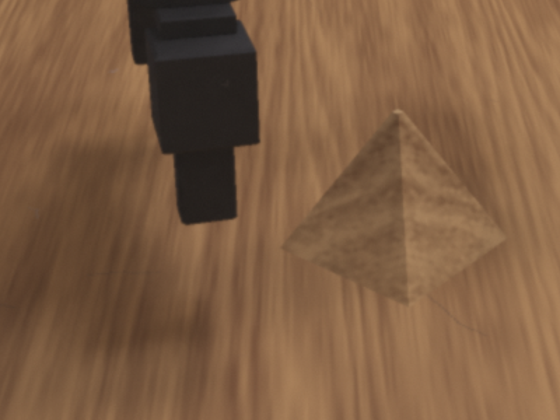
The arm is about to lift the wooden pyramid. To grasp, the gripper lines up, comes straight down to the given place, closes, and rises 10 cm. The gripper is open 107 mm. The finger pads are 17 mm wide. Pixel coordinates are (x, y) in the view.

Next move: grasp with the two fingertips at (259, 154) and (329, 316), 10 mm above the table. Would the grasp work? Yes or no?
No
